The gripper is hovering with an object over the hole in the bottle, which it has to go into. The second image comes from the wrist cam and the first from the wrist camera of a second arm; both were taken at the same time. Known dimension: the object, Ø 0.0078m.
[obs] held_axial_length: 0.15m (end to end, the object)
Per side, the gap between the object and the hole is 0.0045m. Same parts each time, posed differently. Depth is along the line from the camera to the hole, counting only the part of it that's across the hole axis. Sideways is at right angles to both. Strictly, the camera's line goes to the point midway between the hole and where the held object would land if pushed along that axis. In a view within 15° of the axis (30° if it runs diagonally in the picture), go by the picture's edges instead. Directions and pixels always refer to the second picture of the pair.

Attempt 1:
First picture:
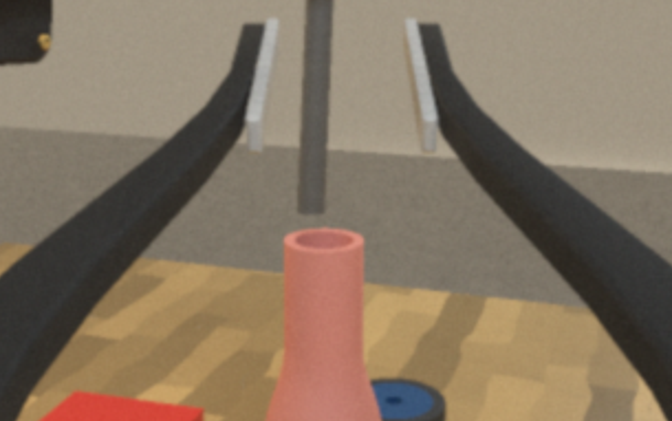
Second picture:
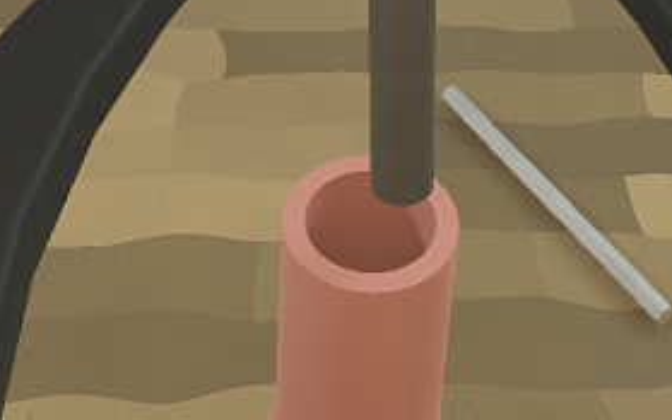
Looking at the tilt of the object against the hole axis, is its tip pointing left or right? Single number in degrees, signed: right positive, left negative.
3.7
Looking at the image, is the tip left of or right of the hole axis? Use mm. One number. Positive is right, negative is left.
3.6
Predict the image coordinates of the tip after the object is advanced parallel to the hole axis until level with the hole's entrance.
x=397, y=236

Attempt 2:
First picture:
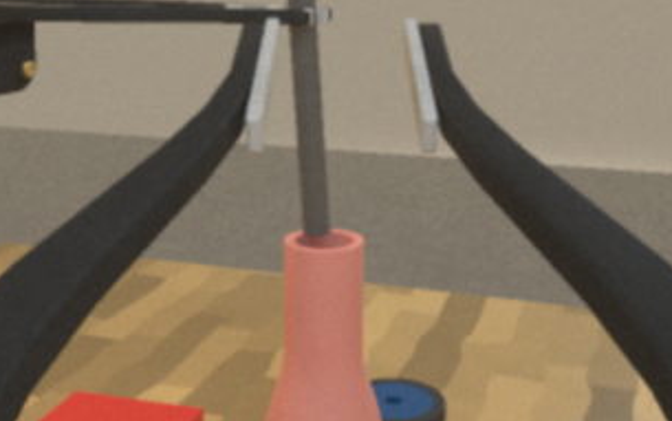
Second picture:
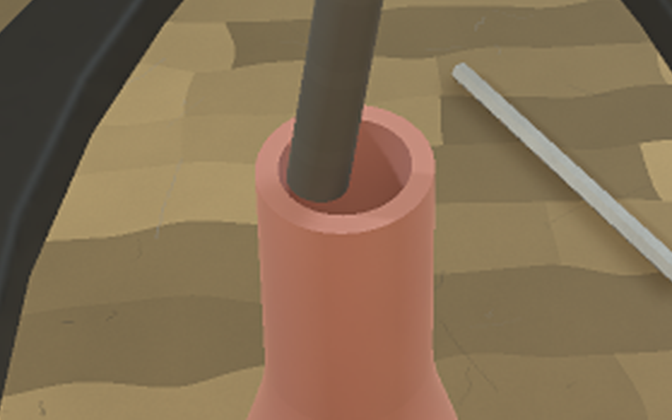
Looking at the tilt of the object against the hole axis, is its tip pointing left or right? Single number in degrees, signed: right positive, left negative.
-9.4
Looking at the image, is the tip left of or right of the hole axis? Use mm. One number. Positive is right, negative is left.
-3.4
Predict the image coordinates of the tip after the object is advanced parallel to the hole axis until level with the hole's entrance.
x=318, y=186

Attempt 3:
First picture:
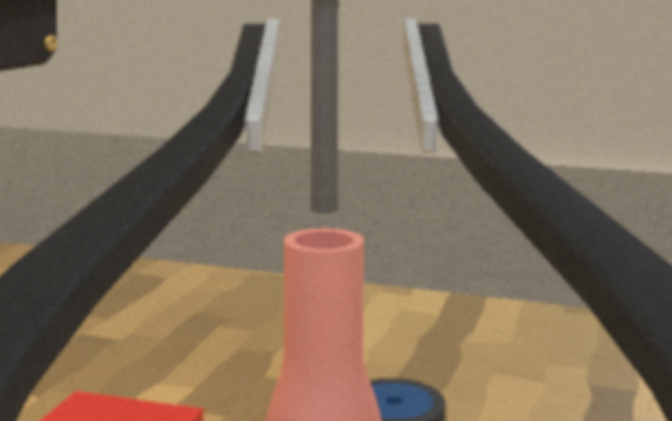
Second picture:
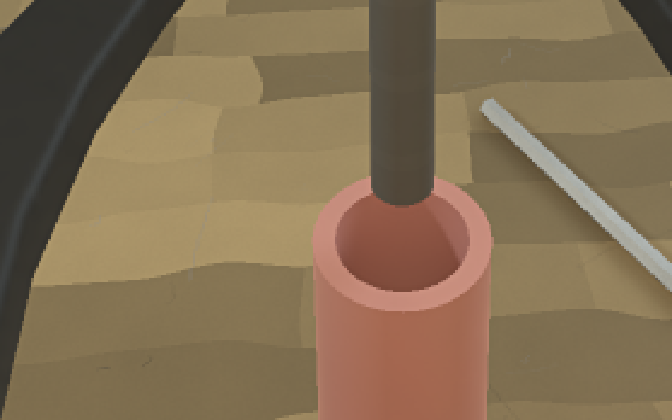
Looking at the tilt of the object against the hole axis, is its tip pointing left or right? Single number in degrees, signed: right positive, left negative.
0.0
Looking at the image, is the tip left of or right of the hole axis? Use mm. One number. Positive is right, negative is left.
0.0
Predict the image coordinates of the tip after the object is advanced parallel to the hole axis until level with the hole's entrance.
x=402, y=237

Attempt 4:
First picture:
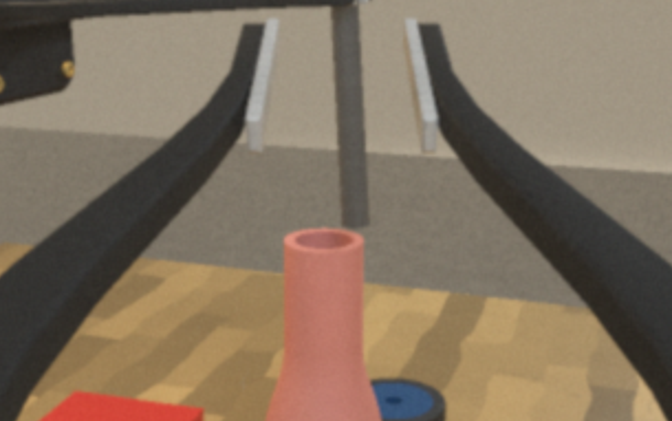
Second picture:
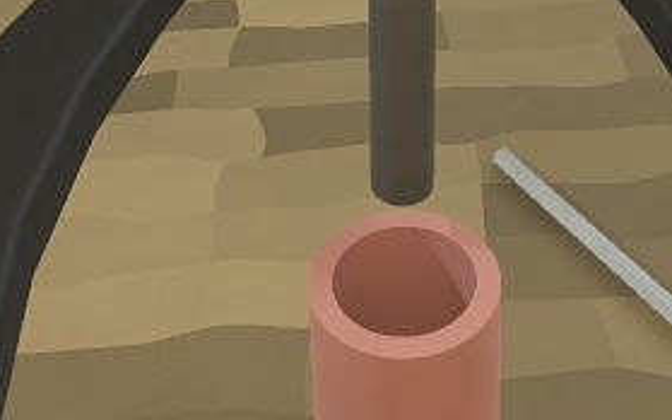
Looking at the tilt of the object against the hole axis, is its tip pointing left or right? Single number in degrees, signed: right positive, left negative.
-1.1
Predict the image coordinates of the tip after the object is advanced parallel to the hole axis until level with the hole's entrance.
x=403, y=219

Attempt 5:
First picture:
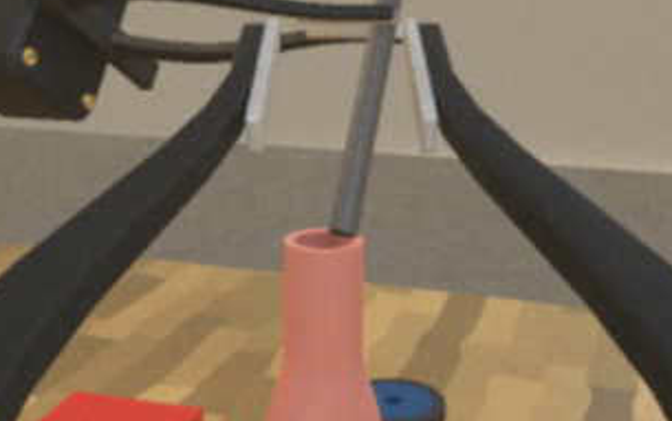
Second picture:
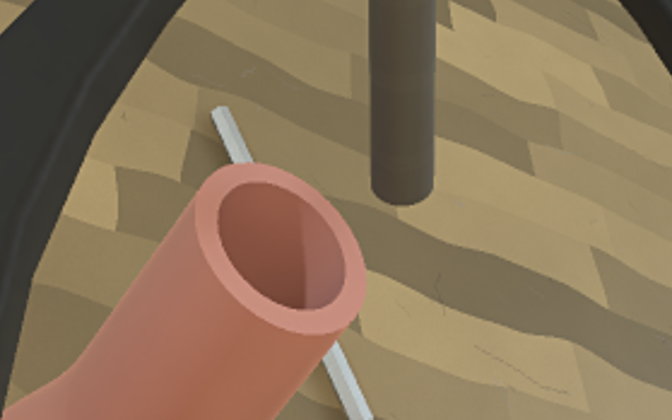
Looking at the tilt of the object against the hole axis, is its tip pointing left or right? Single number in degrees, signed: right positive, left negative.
28.6
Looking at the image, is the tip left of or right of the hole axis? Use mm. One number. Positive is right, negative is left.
6.7
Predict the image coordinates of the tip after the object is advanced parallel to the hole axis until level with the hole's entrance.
x=374, y=217
